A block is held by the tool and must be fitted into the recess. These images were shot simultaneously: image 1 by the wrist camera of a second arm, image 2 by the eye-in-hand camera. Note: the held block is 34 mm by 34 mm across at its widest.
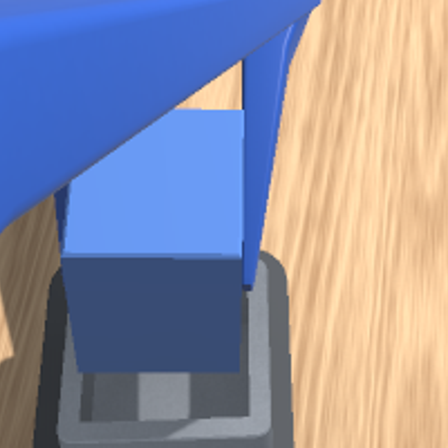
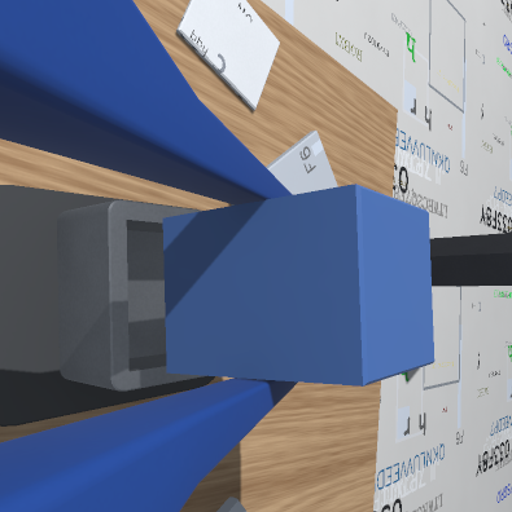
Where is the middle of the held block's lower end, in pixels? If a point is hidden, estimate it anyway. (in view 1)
(162, 301)
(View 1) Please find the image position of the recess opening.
(166, 344)
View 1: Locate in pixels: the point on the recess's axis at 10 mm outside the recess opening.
(164, 319)
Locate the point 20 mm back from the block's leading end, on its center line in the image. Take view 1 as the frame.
(160, 254)
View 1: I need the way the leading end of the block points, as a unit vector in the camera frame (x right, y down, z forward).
[-0.04, 0.68, 0.73]
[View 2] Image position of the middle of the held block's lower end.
(216, 295)
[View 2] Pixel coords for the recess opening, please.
(188, 294)
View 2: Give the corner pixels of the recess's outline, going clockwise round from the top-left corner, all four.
(126, 219), (237, 230), (239, 354), (129, 371)
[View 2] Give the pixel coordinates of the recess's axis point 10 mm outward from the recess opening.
(213, 294)
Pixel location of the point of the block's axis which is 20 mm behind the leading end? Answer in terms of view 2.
(281, 291)
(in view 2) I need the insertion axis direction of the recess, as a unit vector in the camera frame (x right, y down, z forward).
[-0.77, 0.00, 0.64]
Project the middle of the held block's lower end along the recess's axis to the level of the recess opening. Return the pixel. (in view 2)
(181, 295)
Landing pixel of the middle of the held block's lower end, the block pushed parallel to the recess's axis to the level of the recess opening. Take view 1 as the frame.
(166, 335)
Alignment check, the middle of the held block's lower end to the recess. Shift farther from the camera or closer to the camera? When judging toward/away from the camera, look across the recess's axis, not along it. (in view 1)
Closer
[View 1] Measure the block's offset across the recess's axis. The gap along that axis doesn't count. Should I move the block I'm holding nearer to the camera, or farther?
I should move it nearer.
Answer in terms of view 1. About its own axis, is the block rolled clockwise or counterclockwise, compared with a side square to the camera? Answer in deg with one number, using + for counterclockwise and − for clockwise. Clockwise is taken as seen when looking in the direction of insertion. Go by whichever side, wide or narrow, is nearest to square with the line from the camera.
-5
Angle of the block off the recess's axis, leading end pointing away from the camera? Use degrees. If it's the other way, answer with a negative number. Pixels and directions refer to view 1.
6
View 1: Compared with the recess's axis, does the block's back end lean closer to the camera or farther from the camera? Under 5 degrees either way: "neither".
Closer
